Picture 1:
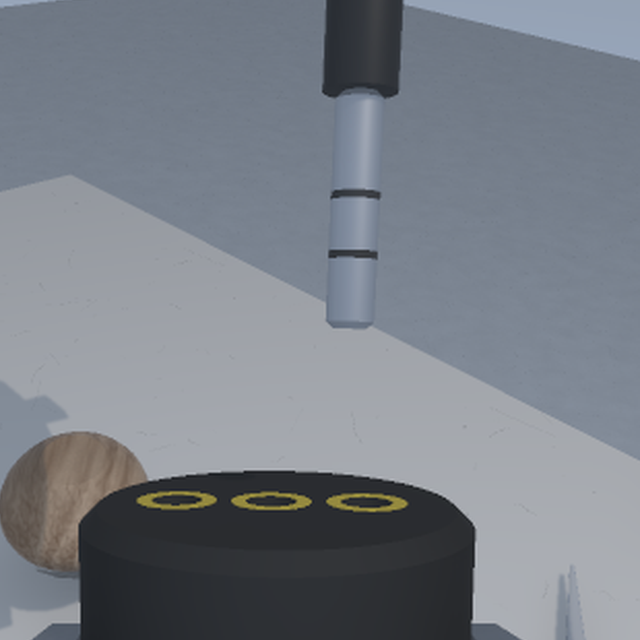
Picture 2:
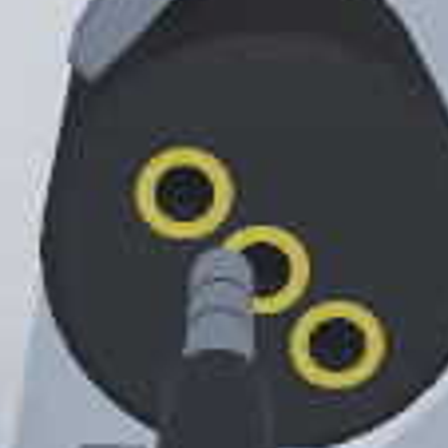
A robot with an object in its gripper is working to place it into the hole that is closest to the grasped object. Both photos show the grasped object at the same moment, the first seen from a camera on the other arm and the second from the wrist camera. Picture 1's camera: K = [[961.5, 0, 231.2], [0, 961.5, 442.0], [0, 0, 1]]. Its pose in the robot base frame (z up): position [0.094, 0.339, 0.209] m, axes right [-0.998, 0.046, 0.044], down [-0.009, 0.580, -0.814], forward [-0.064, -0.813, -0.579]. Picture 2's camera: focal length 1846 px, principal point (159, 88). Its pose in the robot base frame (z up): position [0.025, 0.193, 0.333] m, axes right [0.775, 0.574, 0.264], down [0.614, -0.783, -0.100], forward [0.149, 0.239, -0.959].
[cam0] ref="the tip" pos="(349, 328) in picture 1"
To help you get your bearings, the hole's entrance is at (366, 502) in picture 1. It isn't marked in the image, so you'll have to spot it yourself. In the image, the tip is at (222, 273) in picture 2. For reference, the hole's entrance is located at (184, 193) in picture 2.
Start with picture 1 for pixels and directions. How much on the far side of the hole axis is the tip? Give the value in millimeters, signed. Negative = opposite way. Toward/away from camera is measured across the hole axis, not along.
-2.6
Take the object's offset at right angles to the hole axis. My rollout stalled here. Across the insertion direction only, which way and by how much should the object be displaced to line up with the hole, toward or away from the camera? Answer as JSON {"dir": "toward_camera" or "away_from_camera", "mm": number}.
{"dir": "away_from_camera", "mm": 2.6}
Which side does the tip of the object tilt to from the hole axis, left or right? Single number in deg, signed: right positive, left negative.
-2
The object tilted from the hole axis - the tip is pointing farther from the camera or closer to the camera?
Closer
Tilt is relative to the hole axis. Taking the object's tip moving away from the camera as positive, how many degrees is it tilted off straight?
-2°
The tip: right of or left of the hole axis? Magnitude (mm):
2.8 mm left
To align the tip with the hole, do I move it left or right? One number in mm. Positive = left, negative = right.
-2.8
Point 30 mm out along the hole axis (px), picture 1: (371, 281)
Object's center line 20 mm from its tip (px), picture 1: (356, 172)
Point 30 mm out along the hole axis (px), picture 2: (186, 291)
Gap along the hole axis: 23.9 mm
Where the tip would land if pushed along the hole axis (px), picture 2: (216, 197)
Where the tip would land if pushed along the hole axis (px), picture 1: (346, 506)
